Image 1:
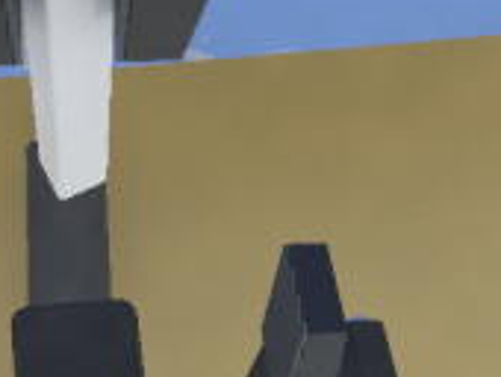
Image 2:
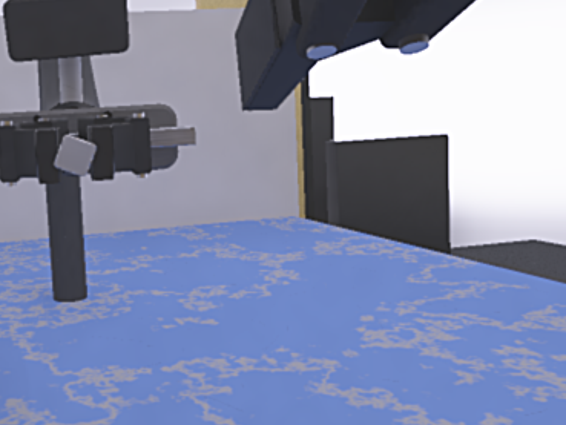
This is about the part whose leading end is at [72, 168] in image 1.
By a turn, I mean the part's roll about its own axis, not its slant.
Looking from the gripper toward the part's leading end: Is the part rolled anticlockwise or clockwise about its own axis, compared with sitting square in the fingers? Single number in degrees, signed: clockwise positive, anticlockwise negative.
-23
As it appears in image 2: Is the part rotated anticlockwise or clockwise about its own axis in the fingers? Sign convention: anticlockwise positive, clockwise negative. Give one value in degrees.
-23
